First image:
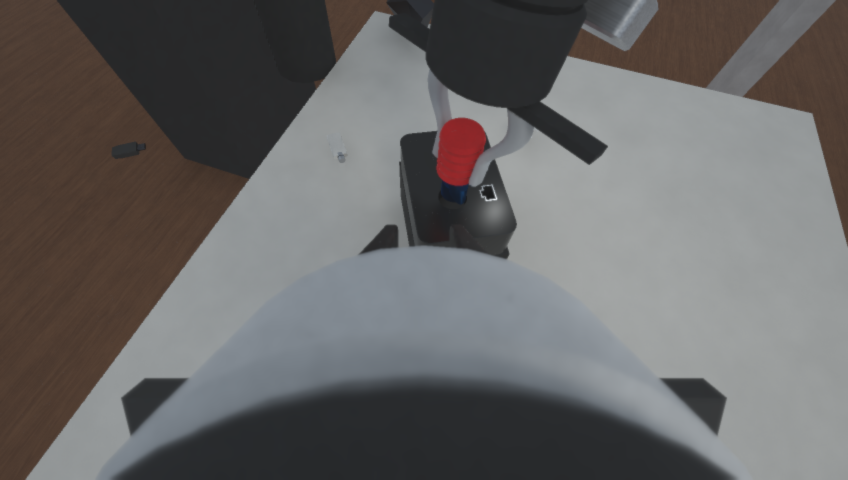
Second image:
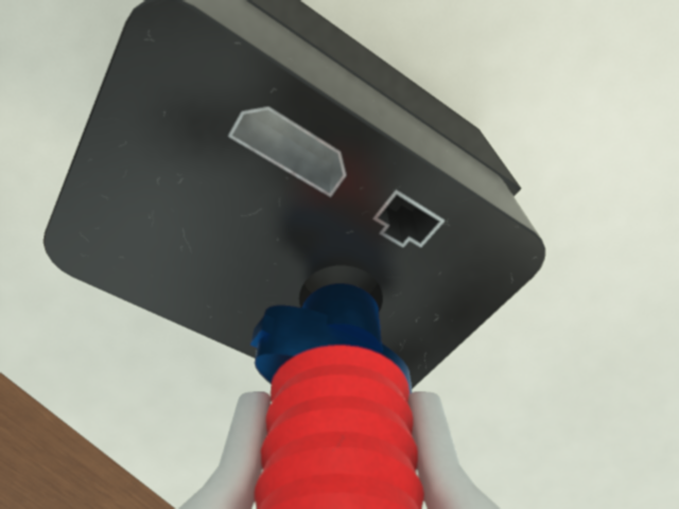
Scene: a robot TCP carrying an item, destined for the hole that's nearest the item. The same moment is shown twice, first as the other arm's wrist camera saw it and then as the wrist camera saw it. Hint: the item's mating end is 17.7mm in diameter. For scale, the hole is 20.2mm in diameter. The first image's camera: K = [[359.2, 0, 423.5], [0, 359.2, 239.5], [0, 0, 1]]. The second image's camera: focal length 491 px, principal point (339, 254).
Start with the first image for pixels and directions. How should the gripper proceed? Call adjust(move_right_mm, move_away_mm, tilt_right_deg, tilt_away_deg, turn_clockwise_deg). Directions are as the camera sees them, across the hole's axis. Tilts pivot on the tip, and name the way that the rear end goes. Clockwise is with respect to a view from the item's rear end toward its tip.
adjust(-0.1, -0.5, 0, 0, 0)
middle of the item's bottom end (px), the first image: (453, 192)
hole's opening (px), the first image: (452, 197)
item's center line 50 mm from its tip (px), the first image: (462, 139)
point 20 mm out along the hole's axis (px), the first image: (455, 179)
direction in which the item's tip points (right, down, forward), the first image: [-0.03, 0.49, 0.87]
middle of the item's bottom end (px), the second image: (340, 312)
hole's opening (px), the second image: (340, 300)
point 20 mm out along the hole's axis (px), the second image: (341, 361)
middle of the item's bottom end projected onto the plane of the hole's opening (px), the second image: (340, 298)
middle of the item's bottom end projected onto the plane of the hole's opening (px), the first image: (452, 196)
